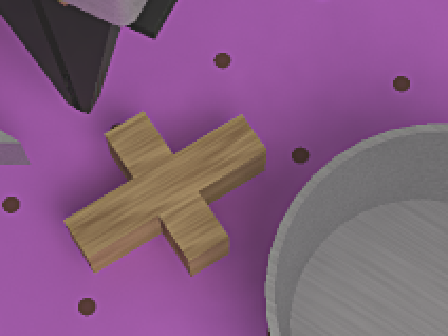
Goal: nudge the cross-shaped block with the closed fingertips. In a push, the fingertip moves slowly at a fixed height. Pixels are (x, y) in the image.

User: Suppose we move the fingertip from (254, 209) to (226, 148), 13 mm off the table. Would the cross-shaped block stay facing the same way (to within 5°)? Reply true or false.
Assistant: false
